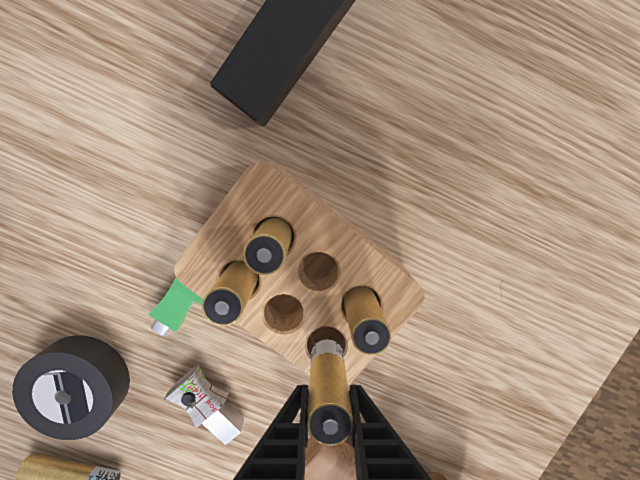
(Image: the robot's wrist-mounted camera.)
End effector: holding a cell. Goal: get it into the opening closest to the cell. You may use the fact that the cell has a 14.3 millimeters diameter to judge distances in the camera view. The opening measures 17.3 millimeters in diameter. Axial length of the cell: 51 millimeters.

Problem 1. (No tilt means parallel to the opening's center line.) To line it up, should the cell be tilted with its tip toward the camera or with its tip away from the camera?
Tilt it 4° with its tip toward the camera.
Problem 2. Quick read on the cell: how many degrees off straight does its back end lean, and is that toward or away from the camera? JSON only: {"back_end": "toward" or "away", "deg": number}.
{"back_end": "toward", "deg": 4}
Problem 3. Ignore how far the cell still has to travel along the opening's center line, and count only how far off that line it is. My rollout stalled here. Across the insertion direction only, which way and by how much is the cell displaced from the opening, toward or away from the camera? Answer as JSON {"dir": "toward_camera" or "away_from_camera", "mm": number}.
{"dir": "away_from_camera", "mm": 4}
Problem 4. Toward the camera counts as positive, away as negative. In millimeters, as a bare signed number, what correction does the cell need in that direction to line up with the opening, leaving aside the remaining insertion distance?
4
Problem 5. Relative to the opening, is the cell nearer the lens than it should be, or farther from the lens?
Farther
